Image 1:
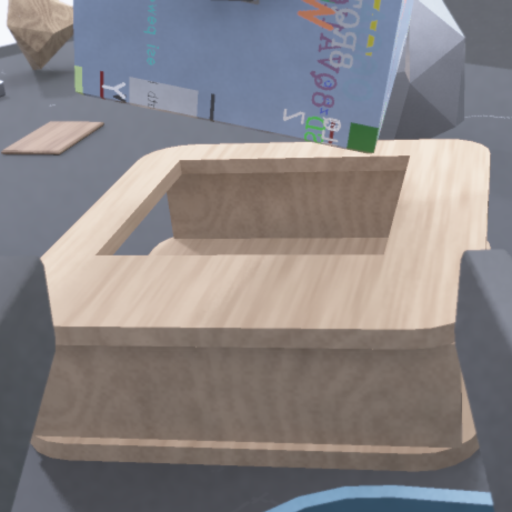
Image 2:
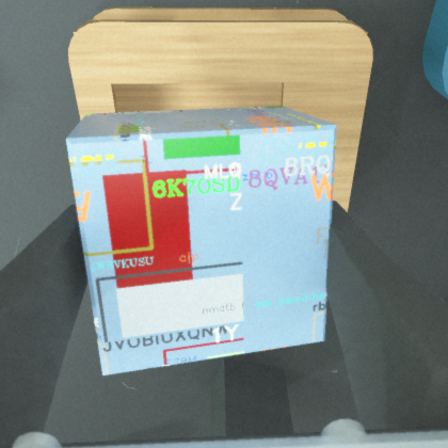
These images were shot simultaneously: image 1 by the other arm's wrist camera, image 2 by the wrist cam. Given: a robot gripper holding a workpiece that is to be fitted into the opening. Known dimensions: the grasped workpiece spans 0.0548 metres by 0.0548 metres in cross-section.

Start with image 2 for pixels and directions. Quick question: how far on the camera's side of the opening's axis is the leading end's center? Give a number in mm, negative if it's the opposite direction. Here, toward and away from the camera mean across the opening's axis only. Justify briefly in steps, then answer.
Image 2: leading end at (193, 201), opening at (201, 161)
Image 1: leading end at (258, 64), opening at (267, 200)
Let g be the gap along the axis, d the offset away from image 2's camera, and s the offset to the right in image 2
s ≈ -2.1 mm
In image 2 it looks 12.2 mm out along the axis: 0.44 g + 0.9 d + 0.01 s = 12.2
In image 1 it looks 27.2 mm out along the axis: 0.94 g + 0.12 d - 0.33 s = 27.2
Solving: g = 28.2 mm, d = -0.2 mm
So: 0.2

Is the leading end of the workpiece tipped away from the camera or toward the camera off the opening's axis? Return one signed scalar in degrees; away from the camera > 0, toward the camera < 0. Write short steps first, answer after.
Leading end at (193, 201)
30 mm back along its center line: (207, 237)
If it were straight, that would be at (188, 263)
The difference has a component of 24.0 px toward the camera
At about 3.2 px/mm, that's 24.0 / 3.2 = 7.5 mm
Its rear end leans asin(7.5 / 30) = 14° that way, so its leading end points away from the camera
So: 14

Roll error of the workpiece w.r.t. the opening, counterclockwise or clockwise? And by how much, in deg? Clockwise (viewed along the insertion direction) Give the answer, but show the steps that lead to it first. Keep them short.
Across its leading end, its midline runs from (103, 208) to (276, 194)
Matched to the opening, that would run from (103, 209) to (276, 193)
So it's rolled about 0°
So: 0°

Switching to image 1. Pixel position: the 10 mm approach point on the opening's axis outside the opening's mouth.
(262, 155)

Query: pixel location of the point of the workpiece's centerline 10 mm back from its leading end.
(262, 17)

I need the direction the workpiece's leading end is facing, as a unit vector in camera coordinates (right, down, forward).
[-0.14, 0.78, 0.61]

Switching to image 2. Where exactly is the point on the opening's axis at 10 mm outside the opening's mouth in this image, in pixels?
(201, 174)

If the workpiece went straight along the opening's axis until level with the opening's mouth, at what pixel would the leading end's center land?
(196, 159)

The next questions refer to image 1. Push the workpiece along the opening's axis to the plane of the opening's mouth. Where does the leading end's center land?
(272, 197)

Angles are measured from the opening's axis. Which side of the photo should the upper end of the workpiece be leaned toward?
The left.
